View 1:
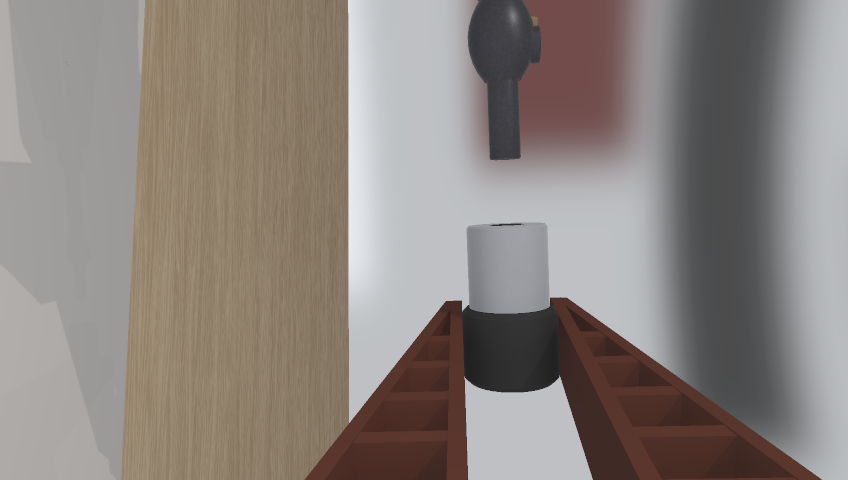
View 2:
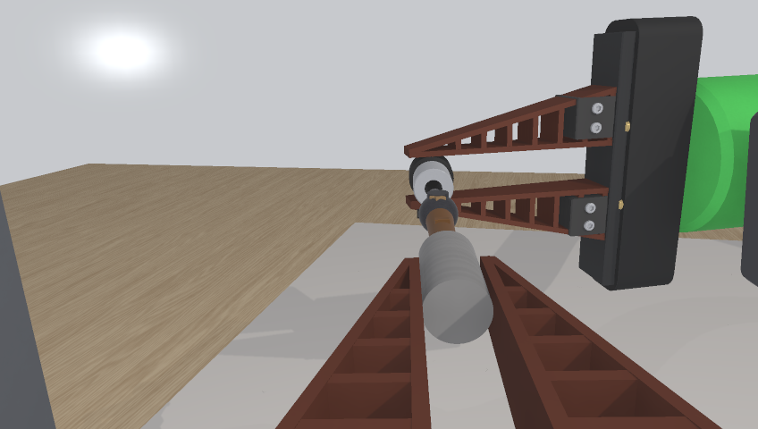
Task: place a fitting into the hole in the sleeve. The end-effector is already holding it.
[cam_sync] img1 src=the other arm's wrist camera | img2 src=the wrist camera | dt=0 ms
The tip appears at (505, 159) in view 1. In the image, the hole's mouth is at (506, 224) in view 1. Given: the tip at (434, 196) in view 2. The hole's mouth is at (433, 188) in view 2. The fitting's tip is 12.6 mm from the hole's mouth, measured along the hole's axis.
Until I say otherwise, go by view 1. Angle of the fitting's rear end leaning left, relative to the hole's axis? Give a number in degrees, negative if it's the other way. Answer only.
0
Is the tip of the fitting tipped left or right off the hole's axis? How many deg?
0°
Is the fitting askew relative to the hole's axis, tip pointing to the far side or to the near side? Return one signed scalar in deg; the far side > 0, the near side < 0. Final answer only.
0
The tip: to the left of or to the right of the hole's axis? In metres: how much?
right, 0.0002 m
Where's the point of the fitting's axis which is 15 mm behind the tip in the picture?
(502, 79)
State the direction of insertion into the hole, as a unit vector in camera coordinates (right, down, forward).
[0.04, 1.00, 0.07]
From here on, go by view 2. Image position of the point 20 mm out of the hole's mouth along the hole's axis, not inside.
(436, 202)
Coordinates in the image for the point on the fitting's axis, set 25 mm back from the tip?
(438, 216)
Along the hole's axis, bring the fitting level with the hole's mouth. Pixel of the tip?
(433, 188)
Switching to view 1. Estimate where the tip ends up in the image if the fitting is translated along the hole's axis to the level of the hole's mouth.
(507, 224)
